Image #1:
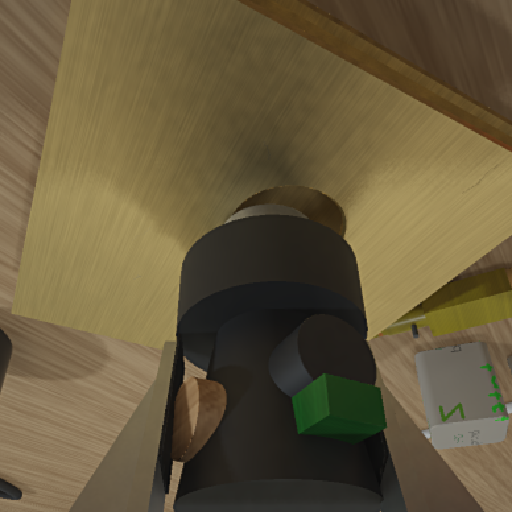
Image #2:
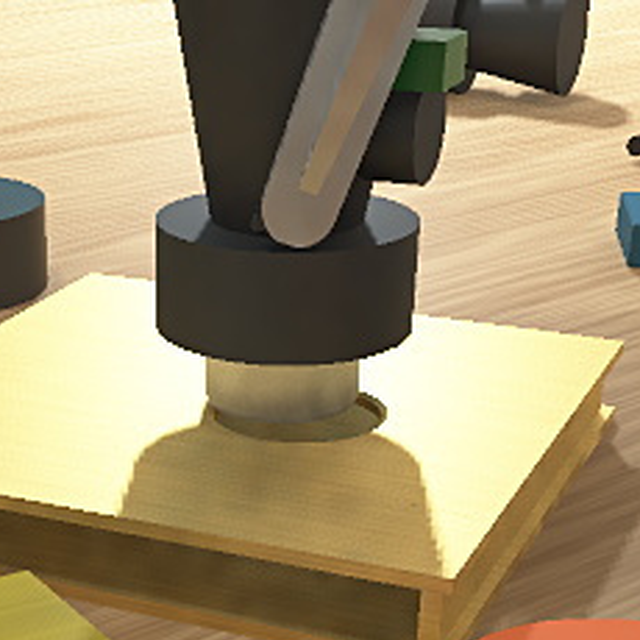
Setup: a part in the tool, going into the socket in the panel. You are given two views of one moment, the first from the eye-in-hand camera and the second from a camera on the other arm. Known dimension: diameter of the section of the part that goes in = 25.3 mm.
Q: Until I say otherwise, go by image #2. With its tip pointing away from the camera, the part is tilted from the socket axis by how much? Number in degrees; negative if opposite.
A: 0
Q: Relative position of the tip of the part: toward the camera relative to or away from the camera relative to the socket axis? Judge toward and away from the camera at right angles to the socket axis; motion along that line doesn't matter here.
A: away
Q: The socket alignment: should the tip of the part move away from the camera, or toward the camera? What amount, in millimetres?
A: 4 mm toward
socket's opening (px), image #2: (298, 410)
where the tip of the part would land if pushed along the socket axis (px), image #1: (267, 239)
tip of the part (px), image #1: (267, 240)
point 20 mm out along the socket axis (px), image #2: (303, 289)
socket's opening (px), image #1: (286, 232)
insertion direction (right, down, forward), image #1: [0.00, -0.84, 0.54]
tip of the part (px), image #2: (280, 397)
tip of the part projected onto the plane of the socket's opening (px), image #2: (280, 400)
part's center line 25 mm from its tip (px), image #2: (286, 246)
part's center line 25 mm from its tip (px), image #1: (270, 323)
